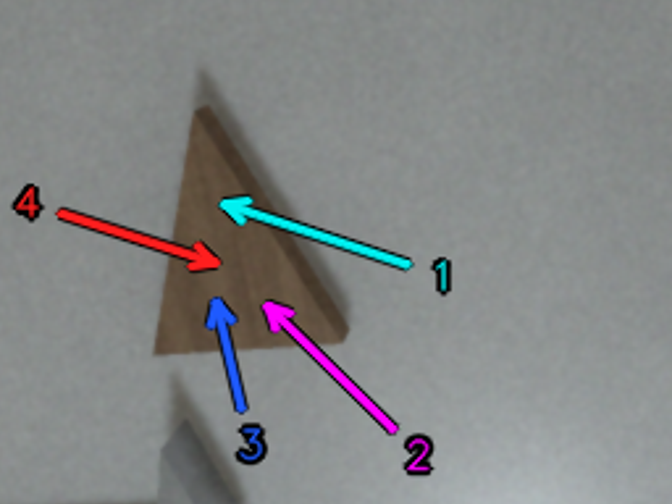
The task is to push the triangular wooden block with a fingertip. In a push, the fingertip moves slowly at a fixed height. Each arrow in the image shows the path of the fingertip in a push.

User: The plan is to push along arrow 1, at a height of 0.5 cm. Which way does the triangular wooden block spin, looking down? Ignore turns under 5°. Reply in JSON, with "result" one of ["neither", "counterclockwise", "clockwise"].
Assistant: {"result": "counterclockwise"}

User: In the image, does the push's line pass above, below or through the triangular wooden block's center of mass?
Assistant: Above it

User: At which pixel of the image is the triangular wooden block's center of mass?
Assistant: (237, 269)

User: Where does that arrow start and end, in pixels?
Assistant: From (407, 264) to (225, 204)
